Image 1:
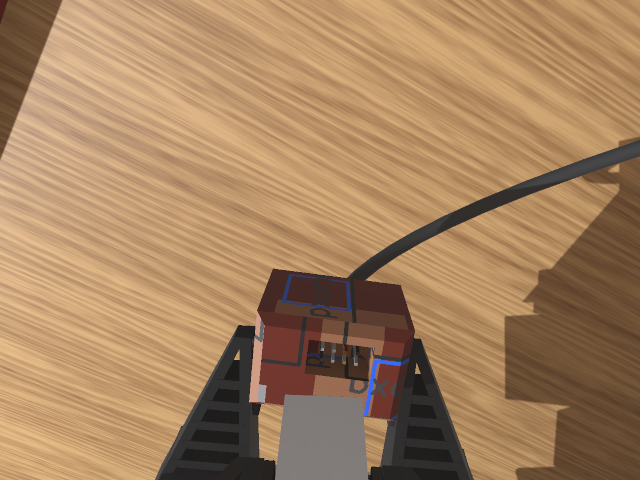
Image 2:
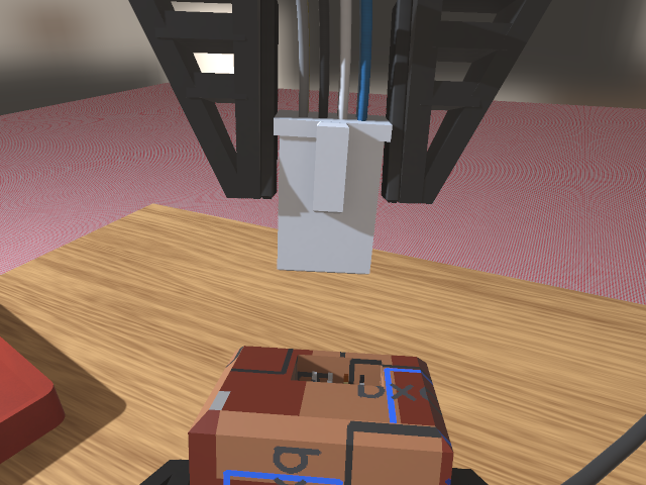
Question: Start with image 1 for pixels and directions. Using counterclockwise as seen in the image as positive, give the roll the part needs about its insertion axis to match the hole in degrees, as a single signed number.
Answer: -5

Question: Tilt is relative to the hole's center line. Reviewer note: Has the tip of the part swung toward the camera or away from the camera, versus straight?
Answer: The tip has swung 11° toward the camera.

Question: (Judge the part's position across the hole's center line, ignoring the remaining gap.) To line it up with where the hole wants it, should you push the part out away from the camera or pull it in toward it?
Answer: Push out

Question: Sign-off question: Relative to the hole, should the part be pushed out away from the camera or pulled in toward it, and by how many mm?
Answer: Out away from the camera, 1.0 mm

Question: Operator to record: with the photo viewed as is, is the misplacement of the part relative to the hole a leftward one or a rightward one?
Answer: Leftward

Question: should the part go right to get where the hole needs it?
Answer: yes
